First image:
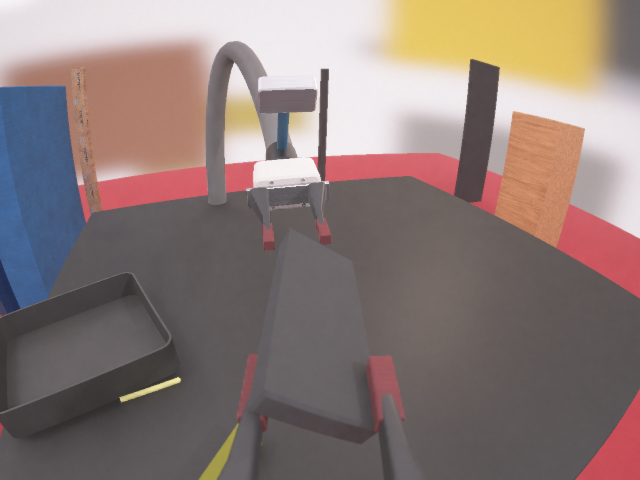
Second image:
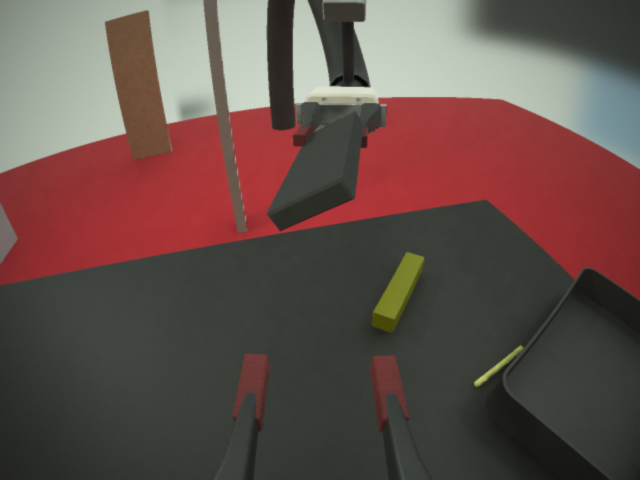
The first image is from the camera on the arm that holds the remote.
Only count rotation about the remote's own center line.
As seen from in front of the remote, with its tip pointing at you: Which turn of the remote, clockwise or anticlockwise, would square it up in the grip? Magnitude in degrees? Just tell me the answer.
clockwise, 29°
